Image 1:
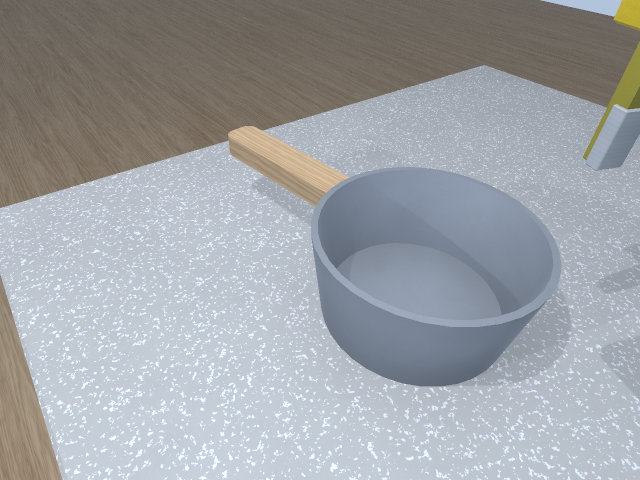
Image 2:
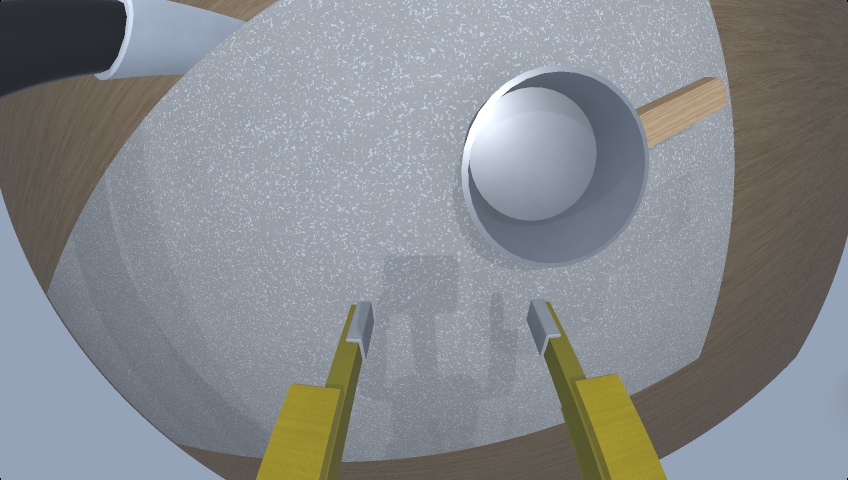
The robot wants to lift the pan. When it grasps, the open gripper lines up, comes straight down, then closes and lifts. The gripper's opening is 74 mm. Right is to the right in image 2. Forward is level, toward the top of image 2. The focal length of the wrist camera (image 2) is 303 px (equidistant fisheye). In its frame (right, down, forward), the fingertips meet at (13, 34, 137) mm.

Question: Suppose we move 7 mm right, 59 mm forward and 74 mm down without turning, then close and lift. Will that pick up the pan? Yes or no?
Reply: Yes
